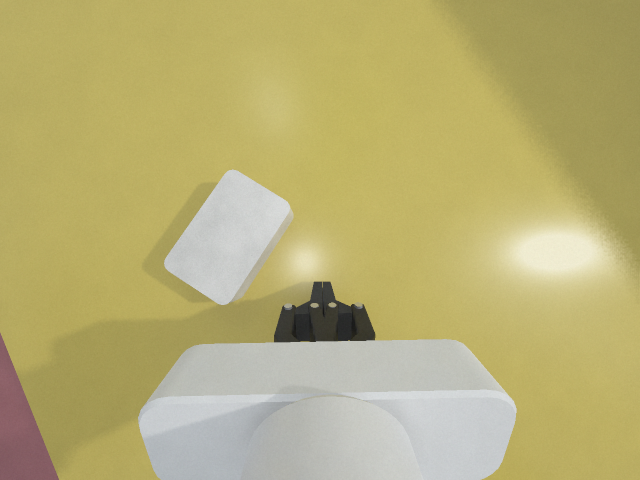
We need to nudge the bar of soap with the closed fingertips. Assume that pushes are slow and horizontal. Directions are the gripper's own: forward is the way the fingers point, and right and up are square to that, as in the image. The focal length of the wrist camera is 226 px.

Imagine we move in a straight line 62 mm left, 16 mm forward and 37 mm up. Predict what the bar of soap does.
It slides along with almost no turn.
